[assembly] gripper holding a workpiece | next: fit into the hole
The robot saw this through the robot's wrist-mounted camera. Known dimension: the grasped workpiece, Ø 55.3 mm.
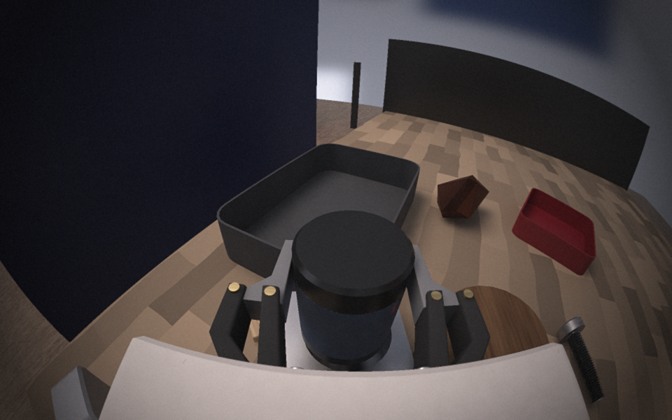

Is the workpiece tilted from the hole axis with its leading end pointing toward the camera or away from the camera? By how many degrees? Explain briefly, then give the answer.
Leading end at (344, 327)
50 mm back along its center line: (350, 277)
If it were straight, that would be at (350, 277)
The difference has a component of 0.3 px toward the camera
At about 1.49 px/mm, that's 0.3 / 1.49 = 0.2 mm
Its rear end leans asin(0.2 / 50) = 0° that way
So: 0 degrees
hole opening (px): (348, 331)
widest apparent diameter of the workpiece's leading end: 79 px
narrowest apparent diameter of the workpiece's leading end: 67 px
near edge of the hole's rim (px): (341, 371)
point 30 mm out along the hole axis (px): (352, 306)
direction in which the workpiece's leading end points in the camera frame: [-0.03, 0.82, 0.57]
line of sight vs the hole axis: 30 degrees
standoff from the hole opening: 5.1 mm
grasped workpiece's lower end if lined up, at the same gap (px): (348, 327)
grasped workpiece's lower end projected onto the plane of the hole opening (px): (343, 331)
